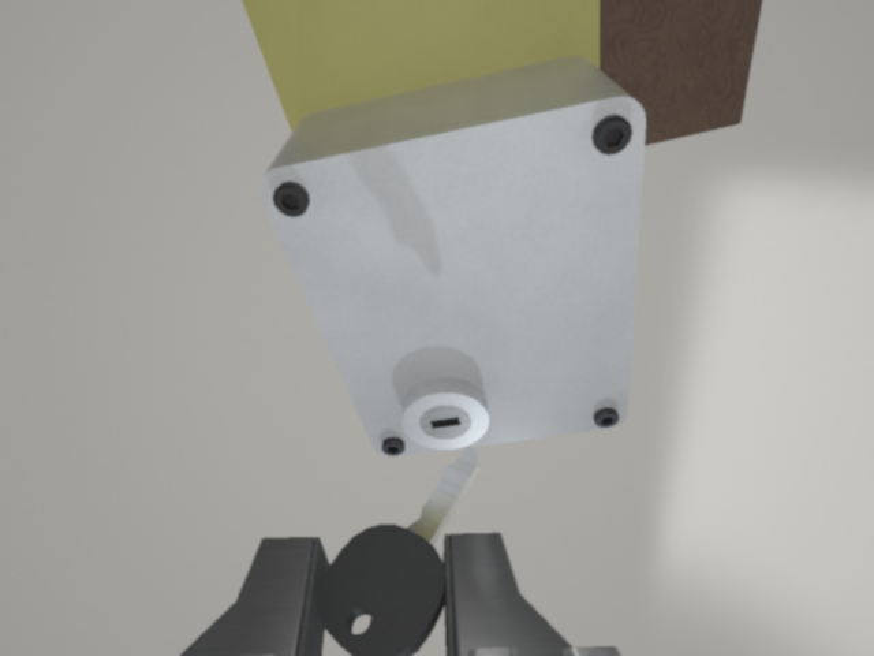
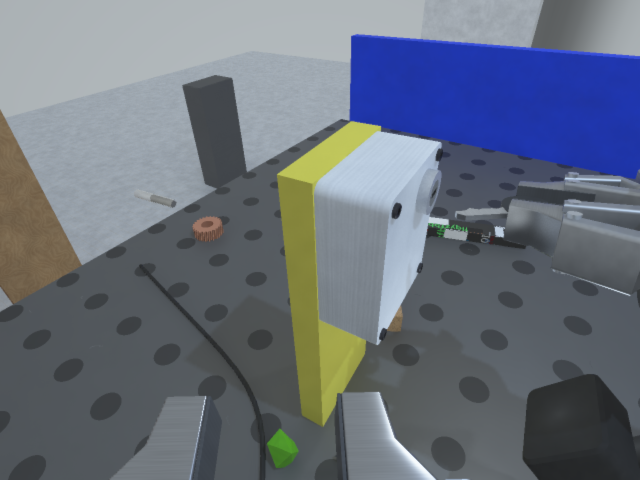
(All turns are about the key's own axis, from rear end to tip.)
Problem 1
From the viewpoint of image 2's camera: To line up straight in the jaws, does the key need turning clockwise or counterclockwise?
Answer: counterclockwise
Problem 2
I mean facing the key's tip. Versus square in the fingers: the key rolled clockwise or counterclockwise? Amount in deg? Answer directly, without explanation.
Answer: clockwise, 11°
